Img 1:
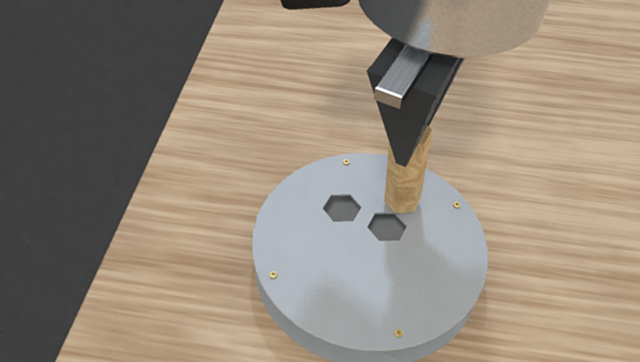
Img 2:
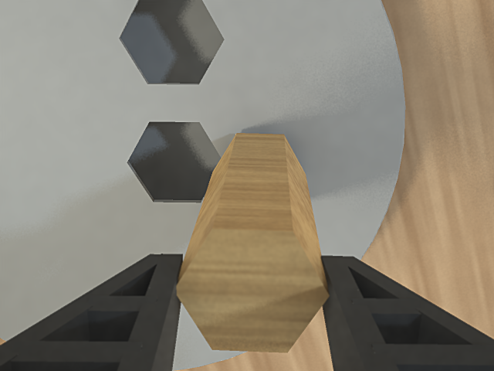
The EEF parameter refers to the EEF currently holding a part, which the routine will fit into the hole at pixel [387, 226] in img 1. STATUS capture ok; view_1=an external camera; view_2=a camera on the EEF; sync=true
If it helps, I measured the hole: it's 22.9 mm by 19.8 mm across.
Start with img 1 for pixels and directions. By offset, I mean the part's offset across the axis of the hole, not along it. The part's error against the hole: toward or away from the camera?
Away
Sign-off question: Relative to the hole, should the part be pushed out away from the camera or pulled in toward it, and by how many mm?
In toward the camera, 18.7 mm
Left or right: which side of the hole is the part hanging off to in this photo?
right
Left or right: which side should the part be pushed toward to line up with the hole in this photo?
left
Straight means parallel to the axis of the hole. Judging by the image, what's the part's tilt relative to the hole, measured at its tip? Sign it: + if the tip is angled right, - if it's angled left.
3.0°
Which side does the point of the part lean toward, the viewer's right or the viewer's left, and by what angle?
The viewer's right, 3.0°
